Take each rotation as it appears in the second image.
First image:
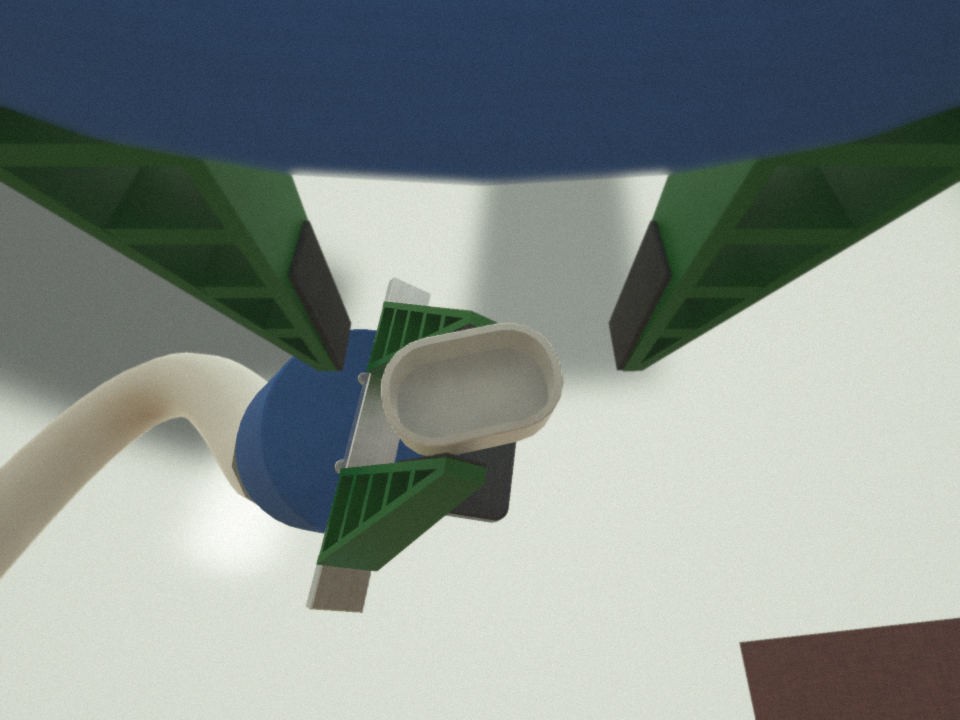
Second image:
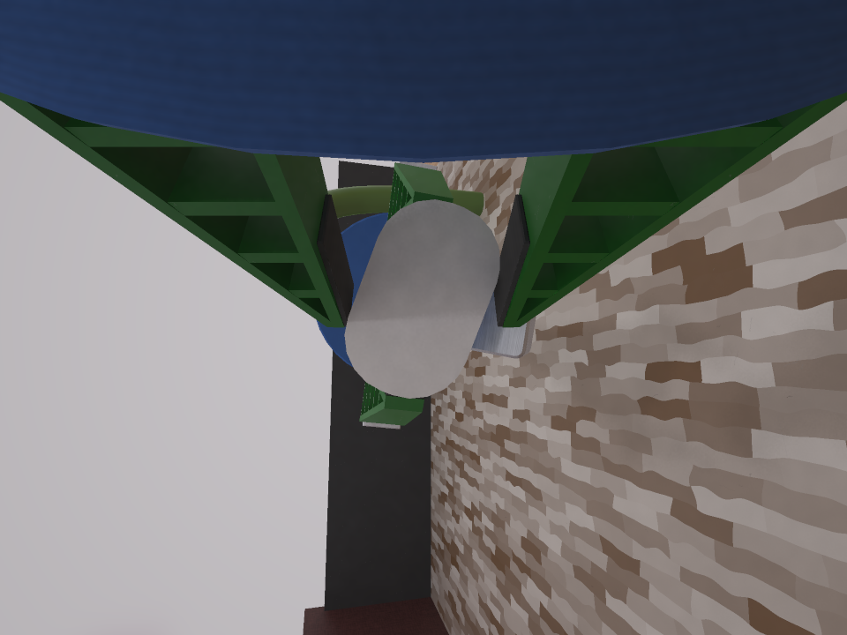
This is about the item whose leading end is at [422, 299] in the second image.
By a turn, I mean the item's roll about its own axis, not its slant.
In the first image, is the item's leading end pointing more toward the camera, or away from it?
Toward

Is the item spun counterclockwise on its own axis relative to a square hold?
No
